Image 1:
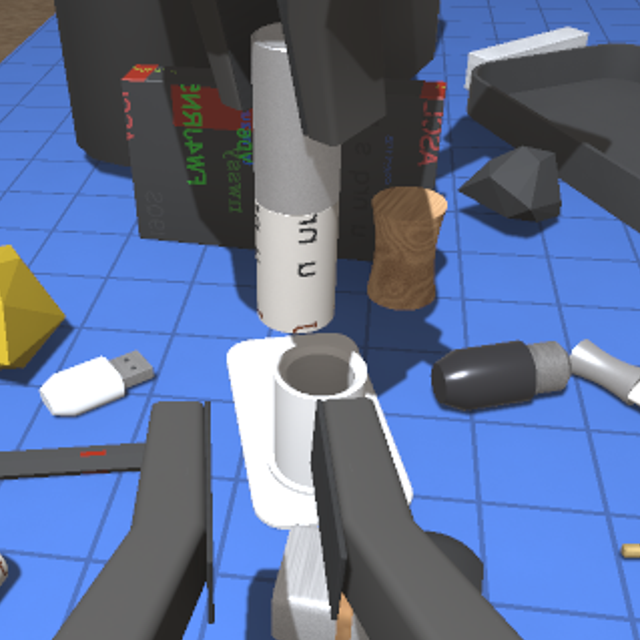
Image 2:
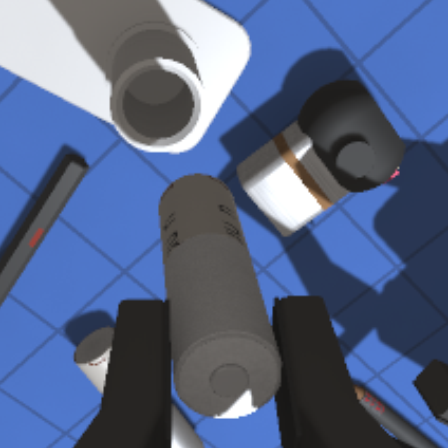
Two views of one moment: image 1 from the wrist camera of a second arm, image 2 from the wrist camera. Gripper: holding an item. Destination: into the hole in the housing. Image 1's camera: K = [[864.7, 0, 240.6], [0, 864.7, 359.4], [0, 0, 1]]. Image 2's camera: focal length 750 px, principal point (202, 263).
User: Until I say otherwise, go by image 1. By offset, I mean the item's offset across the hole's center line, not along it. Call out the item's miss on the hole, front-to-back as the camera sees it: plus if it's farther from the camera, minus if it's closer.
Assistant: -16.0 mm
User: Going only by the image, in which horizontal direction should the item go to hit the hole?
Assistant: Rightward
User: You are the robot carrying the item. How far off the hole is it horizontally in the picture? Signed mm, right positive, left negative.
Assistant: -6.5 mm
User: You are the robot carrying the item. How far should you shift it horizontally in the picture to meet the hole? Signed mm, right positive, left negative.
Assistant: +6.5 mm
